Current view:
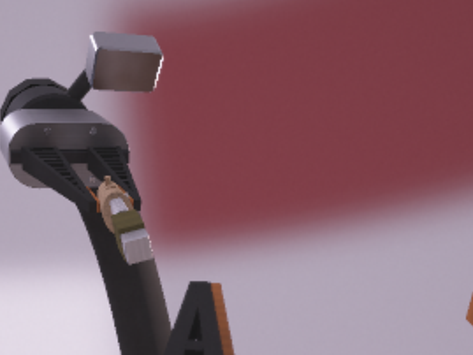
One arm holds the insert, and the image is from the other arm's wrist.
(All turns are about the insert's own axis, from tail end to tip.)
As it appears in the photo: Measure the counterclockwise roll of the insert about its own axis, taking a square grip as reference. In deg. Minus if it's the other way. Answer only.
+14.7

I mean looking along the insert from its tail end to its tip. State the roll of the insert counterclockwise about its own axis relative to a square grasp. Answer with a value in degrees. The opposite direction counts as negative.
-14.7

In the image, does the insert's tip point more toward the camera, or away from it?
Toward

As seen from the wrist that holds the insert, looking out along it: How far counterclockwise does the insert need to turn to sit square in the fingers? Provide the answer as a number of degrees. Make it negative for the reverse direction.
+14.7

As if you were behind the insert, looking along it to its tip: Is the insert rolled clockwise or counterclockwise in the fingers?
Clockwise
